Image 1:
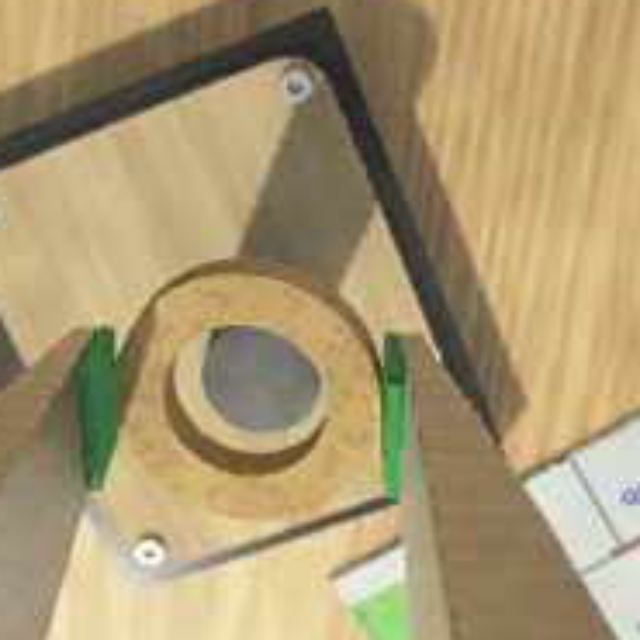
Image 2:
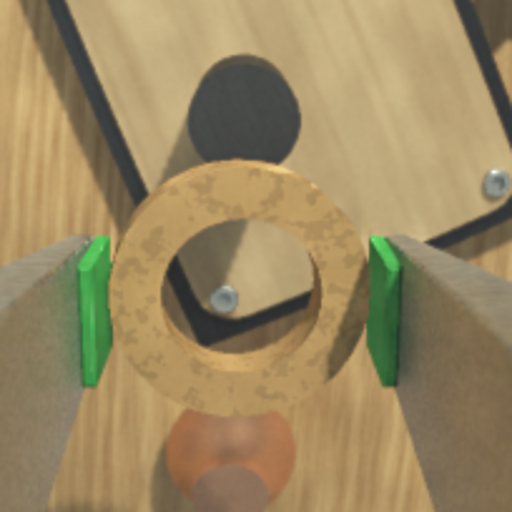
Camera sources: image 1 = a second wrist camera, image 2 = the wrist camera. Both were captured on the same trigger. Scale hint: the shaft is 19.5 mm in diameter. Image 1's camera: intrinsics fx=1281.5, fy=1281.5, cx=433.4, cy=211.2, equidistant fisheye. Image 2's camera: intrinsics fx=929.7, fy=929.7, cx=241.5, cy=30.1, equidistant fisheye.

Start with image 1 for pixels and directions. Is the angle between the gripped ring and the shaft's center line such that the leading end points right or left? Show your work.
Leading end at (253, 381)
10 mm back along its center line: (239, 414)
If it were straight, that would be at (248, 414)
The difference has a component of 8.0 px left
At about 8.4 px/mm, that's 8.0 / 8.4 = 1.0 mm
Its tail end leans asin(1.0 / 10) = 6° that way, so its leading end points right
Final answer: Right
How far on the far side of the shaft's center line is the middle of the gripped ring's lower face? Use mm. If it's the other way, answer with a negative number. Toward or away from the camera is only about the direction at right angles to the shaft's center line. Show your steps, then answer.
Leading end at (253, 381), shaft at (261, 378)
Gap along the axis ≈ 39.3 mm
Pushed straight on, it lands at (268, 280)
Its miss has a component of 98.0 px towards the camera
Scale that way ≈ 5.92 px/mm
Offset = 98.0 / 5.92 = 16.6 mm
Final answer: -16.6
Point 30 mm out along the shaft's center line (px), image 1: (250, 464)
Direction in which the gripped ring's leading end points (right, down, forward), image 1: [0.03, -0.28, 0.96]
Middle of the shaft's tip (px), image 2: (244, 120)
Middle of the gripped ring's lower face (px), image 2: (236, 282)
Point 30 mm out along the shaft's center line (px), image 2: (245, 148)
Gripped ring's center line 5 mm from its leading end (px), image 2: (240, 293)
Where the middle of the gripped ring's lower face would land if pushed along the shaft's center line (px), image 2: (237, 215)
